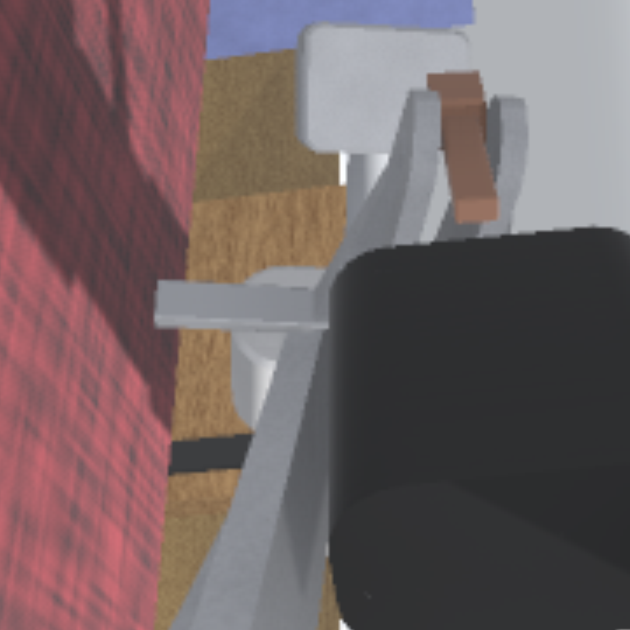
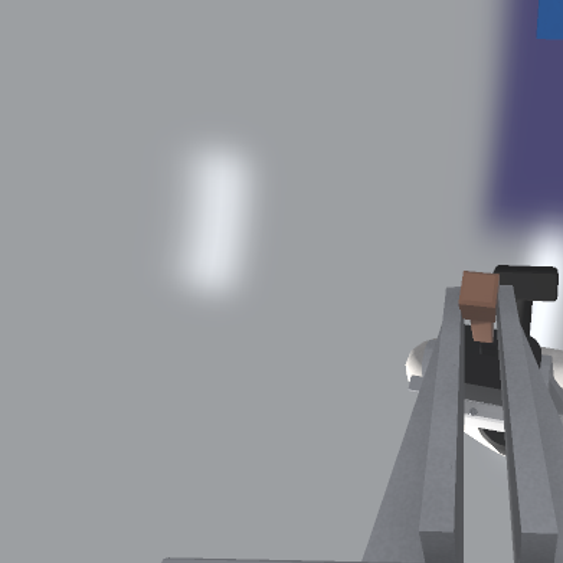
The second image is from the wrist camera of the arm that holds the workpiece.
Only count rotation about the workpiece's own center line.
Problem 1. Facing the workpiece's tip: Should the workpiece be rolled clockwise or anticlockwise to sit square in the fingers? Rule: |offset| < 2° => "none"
Clockwise

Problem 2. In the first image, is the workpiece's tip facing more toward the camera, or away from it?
Toward

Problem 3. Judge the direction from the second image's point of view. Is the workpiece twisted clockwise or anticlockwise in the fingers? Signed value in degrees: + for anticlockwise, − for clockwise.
-9.1

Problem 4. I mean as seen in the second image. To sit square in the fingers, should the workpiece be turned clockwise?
No
